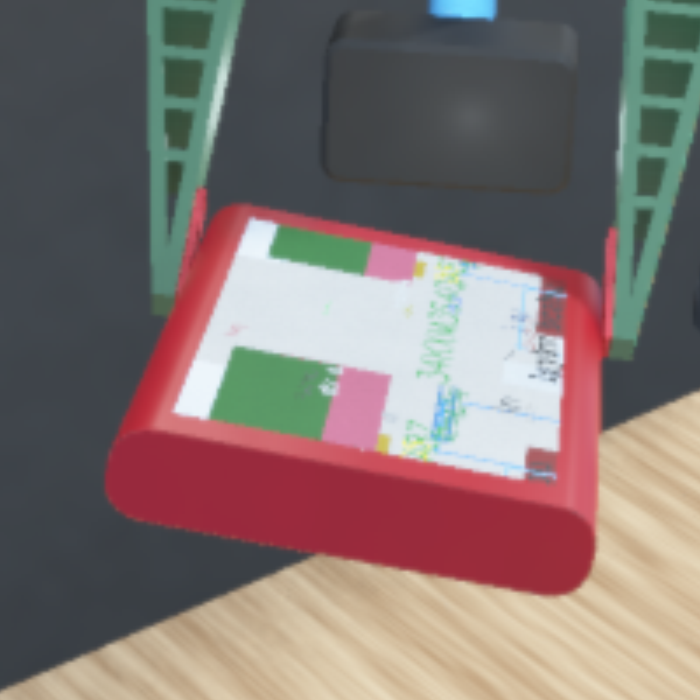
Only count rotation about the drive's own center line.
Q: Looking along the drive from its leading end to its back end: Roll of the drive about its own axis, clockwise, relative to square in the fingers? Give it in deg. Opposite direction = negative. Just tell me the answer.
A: 6
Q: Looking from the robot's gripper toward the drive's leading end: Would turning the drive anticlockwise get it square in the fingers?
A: no
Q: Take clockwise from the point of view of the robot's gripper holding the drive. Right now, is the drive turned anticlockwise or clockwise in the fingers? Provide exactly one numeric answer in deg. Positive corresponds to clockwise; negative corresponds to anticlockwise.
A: -6
